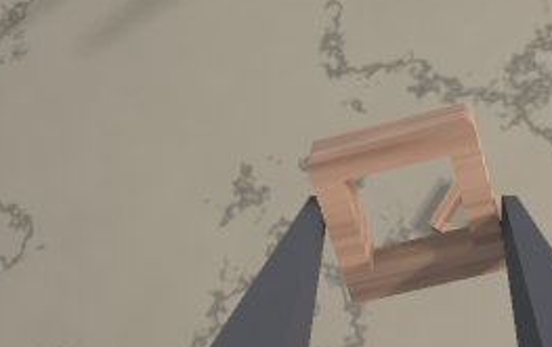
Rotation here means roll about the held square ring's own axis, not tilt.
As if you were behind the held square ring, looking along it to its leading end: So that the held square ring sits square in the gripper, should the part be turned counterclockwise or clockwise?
Clockwise
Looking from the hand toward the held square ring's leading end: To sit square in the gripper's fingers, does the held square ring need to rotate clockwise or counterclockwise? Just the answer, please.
Clockwise
